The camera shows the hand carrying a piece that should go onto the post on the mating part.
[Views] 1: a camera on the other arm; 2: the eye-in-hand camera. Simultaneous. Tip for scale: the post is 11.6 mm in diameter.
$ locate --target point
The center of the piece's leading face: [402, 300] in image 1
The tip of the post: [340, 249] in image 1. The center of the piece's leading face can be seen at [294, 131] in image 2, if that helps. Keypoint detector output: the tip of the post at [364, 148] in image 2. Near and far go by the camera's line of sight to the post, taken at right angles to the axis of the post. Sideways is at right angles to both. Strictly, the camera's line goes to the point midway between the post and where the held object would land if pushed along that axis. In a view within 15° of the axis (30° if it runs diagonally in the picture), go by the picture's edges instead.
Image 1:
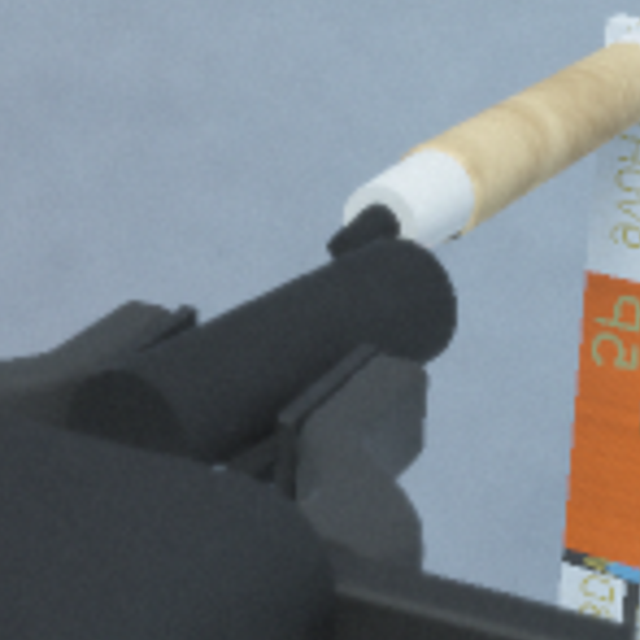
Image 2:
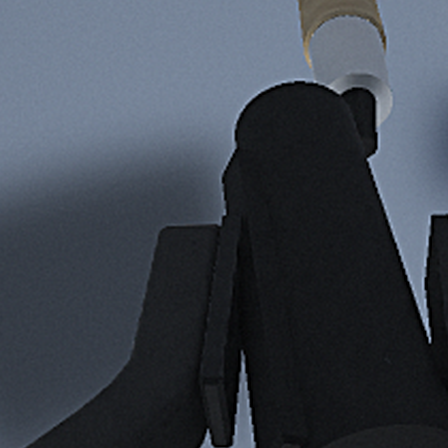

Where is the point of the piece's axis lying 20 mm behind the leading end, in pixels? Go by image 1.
[304, 352]
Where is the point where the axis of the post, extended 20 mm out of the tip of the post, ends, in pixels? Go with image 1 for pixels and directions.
[252, 300]
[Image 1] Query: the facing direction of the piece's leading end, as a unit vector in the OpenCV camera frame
[0.51, -0.08, 0.86]
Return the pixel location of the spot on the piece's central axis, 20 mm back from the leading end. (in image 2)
[320, 237]
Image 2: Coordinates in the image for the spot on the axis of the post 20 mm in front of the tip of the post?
[384, 254]
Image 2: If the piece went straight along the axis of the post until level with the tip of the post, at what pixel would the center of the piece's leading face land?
[294, 127]
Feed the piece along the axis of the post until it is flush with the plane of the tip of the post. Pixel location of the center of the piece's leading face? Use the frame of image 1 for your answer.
[406, 298]
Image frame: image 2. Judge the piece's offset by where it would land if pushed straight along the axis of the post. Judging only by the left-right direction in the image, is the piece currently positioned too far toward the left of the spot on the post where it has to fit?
Yes
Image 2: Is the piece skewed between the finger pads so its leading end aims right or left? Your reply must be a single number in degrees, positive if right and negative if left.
-10
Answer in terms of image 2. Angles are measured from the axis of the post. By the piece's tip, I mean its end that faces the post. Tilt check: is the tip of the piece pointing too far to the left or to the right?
left
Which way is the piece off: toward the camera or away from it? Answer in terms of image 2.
Toward the camera, 5 mm.
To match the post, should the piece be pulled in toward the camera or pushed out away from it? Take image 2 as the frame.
Pushed out
